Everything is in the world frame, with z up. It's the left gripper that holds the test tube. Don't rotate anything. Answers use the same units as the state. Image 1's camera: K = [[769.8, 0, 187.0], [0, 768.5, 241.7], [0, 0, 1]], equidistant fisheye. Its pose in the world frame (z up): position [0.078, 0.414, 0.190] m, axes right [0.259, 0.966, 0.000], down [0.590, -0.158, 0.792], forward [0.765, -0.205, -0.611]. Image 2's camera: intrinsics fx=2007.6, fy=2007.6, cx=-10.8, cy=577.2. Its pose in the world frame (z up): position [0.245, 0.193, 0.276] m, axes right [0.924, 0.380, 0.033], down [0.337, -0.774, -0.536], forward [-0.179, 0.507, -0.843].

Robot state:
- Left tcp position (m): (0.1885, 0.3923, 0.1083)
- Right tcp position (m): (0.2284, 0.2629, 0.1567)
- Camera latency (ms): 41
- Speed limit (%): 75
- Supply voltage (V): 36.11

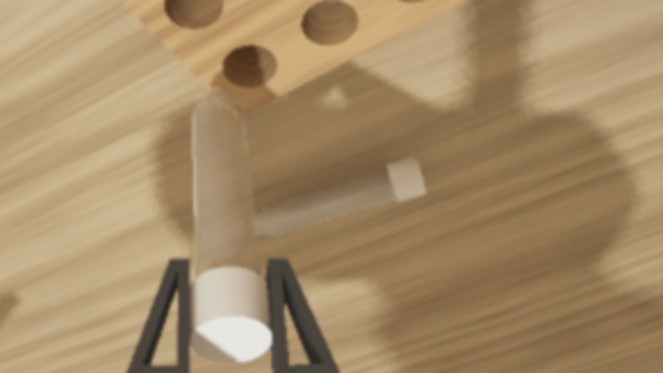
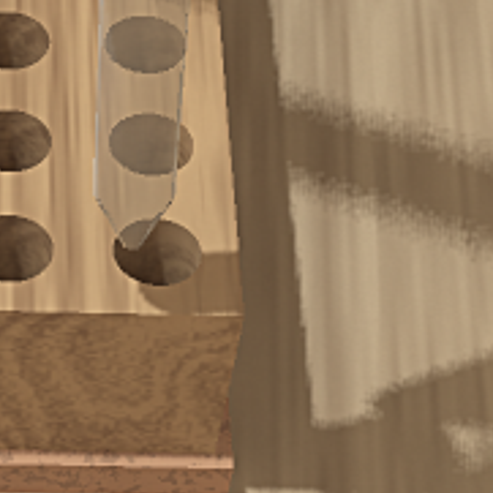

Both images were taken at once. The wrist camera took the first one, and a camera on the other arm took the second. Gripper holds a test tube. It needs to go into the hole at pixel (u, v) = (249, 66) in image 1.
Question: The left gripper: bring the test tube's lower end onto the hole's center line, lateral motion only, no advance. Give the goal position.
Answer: (0.1906, 0.4004, 0.1083)

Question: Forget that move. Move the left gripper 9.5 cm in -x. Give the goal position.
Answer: (0.0935, 0.3923, 0.1083)

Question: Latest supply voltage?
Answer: 36.11 V
